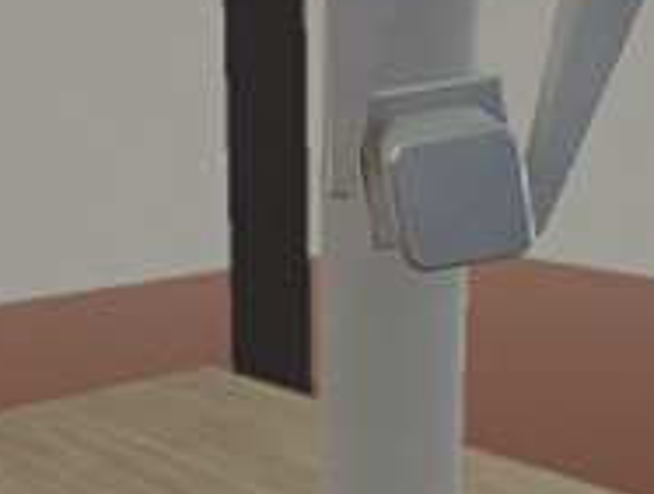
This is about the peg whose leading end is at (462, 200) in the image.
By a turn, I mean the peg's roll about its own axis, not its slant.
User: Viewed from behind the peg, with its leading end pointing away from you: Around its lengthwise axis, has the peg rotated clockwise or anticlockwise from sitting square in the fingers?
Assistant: clockwise

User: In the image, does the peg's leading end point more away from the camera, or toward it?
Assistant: toward

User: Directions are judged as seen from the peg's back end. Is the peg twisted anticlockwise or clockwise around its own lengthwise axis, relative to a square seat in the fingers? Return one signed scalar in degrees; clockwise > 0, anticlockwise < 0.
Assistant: 21
